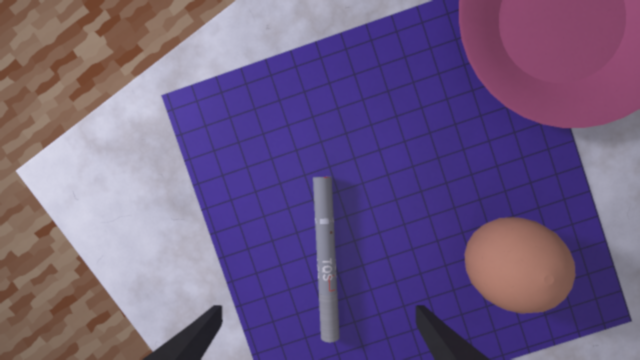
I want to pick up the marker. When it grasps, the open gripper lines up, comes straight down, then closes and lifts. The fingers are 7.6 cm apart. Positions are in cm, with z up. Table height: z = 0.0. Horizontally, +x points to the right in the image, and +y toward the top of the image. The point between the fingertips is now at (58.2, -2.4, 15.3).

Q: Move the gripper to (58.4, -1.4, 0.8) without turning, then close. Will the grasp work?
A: Yes.

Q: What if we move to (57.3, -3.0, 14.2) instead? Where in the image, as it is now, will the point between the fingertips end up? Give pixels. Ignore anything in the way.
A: (298, 314)

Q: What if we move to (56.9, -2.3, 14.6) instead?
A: (287, 301)

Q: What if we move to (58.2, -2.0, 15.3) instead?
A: (318, 303)

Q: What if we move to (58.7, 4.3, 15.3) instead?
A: (332, 140)
